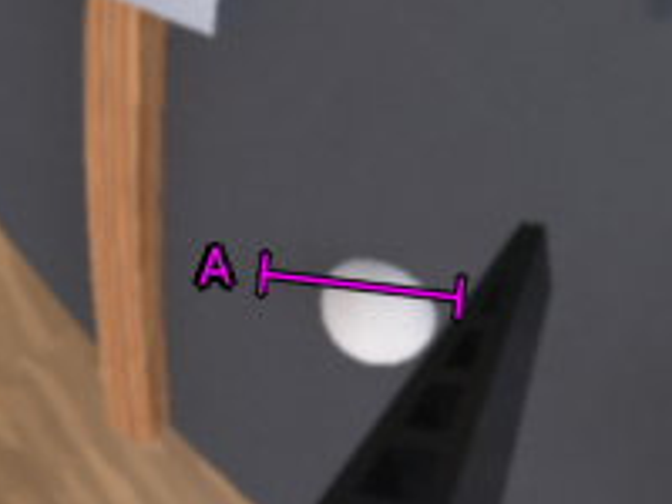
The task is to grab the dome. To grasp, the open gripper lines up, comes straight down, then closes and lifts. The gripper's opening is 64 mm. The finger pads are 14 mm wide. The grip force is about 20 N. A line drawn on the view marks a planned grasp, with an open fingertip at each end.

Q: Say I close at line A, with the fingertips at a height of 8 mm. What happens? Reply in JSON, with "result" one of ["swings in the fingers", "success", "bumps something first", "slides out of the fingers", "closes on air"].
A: {"result": "slides out of the fingers"}
